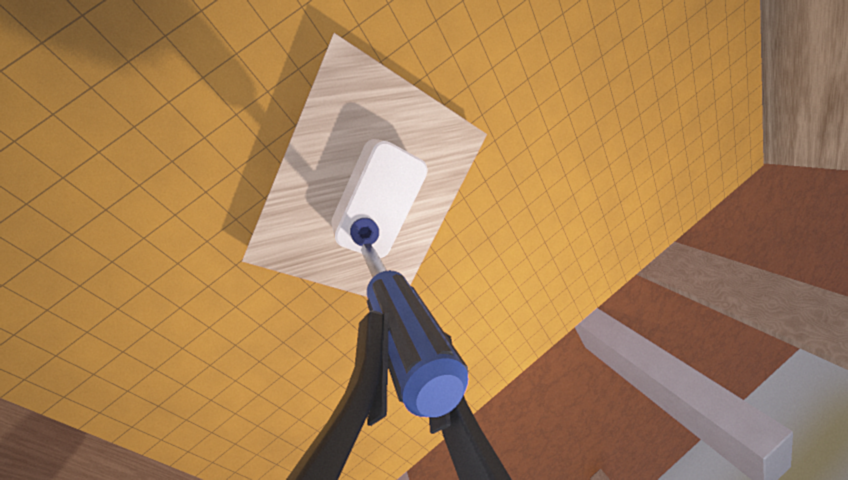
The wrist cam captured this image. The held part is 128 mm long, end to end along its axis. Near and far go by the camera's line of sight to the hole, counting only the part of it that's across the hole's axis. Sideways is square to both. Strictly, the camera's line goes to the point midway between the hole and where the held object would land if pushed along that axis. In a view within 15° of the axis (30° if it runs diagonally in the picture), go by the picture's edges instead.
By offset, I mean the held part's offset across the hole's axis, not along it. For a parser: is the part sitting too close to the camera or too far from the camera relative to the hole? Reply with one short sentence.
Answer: It is too far from the camera.
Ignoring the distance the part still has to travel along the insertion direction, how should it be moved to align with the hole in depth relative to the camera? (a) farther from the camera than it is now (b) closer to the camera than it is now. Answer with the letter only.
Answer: b
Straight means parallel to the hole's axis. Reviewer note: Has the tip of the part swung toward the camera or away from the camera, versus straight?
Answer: The tip has swung 2° away from the camera.
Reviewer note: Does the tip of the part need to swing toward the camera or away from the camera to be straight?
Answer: The tip needs to swing 2° toward the camera.
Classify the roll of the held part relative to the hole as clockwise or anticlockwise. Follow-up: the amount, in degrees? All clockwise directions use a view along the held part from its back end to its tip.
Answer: Clockwise, 1°
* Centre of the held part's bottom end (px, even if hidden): (367, 248)
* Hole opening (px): (365, 233)
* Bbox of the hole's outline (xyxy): [358, 226, 372, 239]
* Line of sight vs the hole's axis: 20°
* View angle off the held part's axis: 21°
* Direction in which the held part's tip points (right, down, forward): [-0.33, -0.30, 0.90]
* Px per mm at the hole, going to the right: 1.5
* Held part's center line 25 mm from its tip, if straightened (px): (374, 264)
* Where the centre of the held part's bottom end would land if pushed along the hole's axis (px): (365, 245)
